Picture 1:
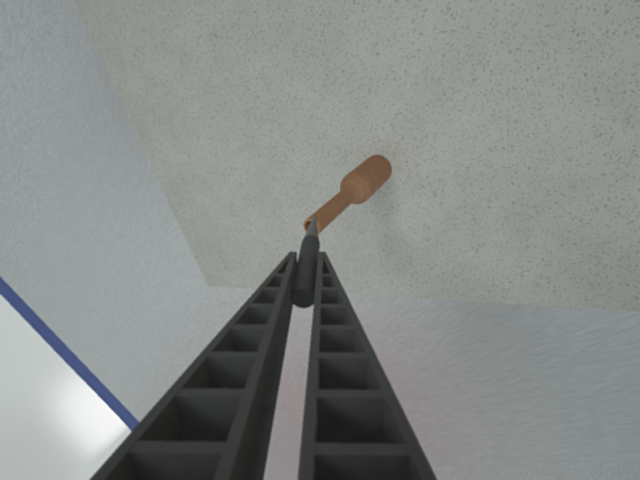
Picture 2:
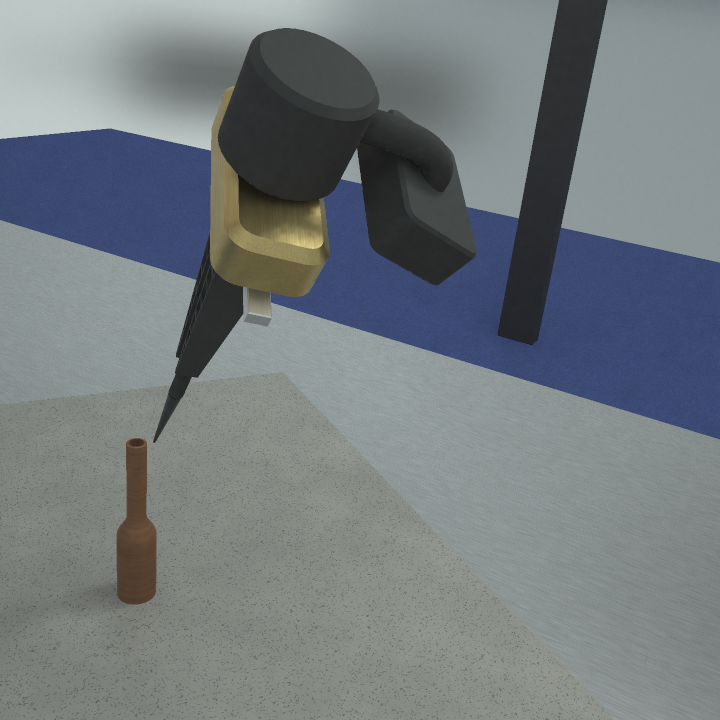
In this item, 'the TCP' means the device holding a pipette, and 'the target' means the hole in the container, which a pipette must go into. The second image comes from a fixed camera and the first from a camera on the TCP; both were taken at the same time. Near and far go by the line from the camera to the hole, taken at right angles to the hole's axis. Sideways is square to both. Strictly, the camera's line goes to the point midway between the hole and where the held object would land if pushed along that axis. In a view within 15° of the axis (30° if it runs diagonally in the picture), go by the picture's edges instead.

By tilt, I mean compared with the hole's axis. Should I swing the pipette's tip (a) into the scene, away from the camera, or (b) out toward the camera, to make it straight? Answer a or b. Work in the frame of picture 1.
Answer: b
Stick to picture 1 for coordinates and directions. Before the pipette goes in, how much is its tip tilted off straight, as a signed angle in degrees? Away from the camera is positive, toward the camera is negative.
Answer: +29°
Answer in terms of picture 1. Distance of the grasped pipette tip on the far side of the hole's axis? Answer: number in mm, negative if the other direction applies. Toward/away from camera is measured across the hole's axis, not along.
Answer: -11
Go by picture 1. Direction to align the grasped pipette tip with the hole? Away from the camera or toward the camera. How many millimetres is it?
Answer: away, 11 mm
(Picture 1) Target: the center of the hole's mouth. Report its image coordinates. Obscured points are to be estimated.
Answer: (311, 227)
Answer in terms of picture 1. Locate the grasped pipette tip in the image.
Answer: (314, 216)
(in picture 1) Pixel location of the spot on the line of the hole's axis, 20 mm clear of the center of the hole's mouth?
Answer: (293, 243)
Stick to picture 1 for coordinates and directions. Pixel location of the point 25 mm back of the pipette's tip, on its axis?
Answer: (313, 228)
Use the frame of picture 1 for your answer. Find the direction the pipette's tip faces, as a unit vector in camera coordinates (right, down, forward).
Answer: [0.02, -0.30, 0.95]
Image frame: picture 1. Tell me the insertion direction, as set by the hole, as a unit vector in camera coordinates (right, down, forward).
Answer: [0.48, -0.46, 0.74]
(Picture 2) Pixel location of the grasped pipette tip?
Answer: (154, 441)
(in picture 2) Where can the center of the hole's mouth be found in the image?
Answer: (136, 442)
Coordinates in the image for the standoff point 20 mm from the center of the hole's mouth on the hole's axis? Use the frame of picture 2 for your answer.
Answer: (136, 412)
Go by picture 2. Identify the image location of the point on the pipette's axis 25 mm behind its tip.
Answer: (164, 418)
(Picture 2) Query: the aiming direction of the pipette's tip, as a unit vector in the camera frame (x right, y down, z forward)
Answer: [-0.41, 0.59, 0.69]
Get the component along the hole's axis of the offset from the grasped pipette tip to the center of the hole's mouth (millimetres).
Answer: 3 mm
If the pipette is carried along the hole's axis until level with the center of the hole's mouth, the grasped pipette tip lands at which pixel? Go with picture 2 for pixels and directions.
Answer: (154, 446)
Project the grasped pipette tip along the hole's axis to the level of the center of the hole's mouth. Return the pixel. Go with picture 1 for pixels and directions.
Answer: (317, 214)
